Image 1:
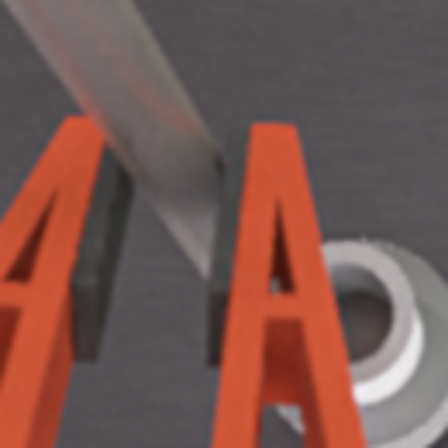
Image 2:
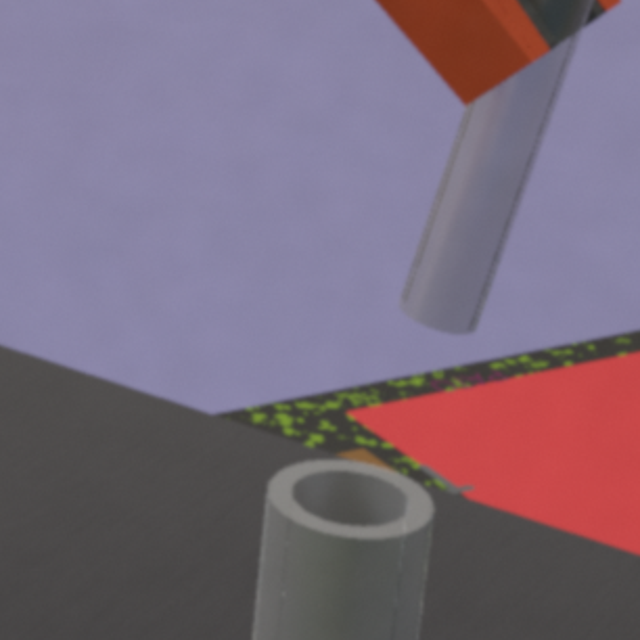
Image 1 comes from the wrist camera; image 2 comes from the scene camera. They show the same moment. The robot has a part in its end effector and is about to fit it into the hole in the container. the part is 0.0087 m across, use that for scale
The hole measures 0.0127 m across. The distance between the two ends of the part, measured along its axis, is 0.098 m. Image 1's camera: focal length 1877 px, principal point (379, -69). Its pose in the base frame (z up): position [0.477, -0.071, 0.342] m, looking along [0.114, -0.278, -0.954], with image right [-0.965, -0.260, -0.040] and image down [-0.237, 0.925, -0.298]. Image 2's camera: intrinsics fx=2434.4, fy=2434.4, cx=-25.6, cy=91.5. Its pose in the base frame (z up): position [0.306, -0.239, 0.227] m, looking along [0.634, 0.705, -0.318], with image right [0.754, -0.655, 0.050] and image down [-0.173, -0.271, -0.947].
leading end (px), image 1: (245, 267)
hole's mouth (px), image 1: (344, 313)
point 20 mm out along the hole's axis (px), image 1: (334, 295)
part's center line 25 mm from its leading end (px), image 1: (198, 195)
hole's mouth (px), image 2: (350, 497)
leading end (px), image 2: (437, 315)
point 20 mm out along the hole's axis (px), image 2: (368, 328)
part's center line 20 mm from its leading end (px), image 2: (495, 148)
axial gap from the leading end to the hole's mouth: 19.0 mm
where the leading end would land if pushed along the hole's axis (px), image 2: (418, 472)
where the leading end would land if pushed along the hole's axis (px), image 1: (261, 286)
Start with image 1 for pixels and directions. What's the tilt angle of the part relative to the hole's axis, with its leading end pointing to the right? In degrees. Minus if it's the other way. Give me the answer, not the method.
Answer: 5.5
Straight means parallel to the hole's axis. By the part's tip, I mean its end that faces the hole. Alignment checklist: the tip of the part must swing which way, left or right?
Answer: left
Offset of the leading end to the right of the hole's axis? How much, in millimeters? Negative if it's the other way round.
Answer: -10.4
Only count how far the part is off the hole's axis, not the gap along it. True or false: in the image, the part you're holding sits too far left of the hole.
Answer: True
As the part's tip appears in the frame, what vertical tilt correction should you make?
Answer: Tip tilted up
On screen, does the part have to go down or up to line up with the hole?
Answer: Down
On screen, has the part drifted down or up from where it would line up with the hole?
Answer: Up
